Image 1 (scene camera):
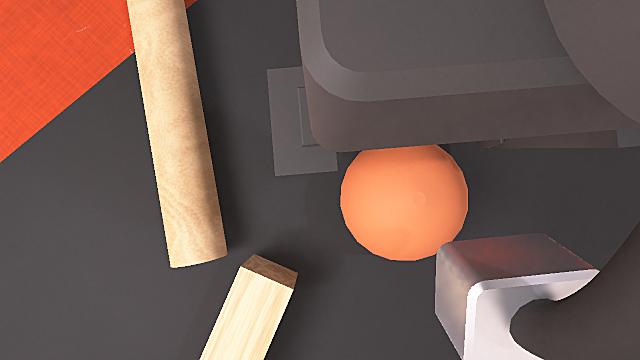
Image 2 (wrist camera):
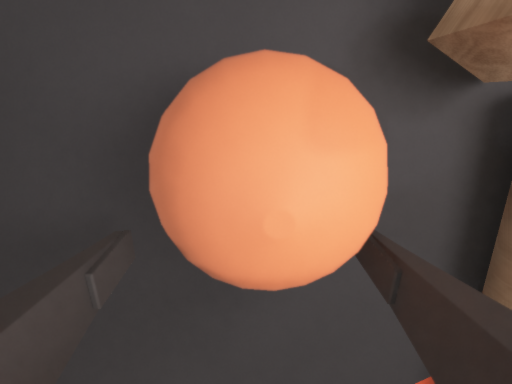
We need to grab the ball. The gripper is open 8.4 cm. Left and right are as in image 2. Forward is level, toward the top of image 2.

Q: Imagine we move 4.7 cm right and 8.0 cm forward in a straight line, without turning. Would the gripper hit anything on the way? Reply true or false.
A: true
